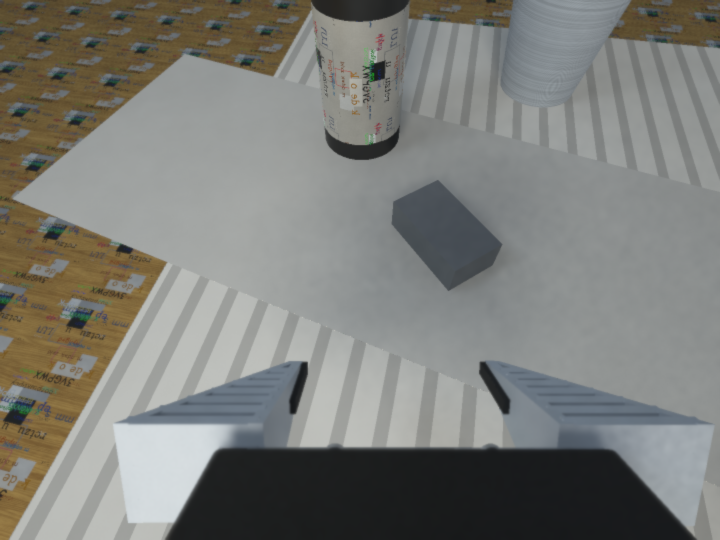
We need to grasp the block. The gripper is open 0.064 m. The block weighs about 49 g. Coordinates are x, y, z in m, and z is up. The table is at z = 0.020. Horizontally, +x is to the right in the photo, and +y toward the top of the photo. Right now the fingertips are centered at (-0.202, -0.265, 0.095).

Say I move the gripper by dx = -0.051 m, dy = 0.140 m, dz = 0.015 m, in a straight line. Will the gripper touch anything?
No

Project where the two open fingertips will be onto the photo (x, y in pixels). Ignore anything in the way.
(226, 102) and (346, 101)

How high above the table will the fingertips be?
0.090 m
